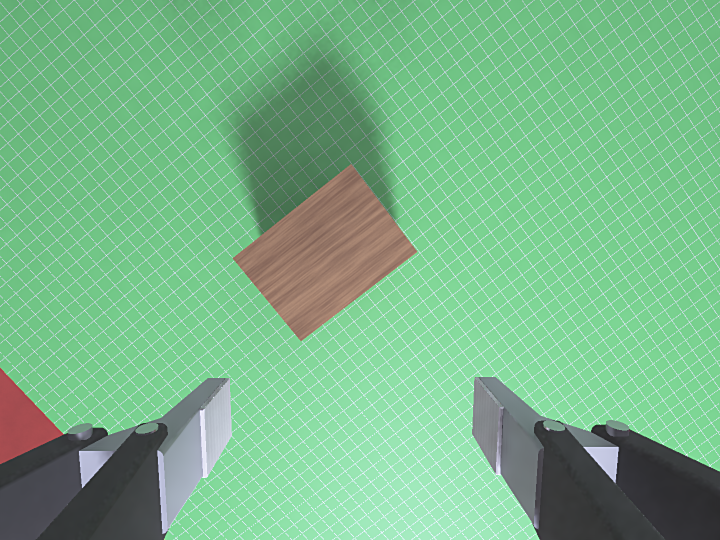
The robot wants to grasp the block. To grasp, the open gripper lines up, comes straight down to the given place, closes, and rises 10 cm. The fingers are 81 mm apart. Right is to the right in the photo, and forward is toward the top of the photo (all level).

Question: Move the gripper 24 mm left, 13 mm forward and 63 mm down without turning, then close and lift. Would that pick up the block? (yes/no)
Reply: no

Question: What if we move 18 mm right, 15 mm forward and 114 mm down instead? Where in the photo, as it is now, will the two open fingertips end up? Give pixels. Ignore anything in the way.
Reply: (317, 297) and (442, 298)
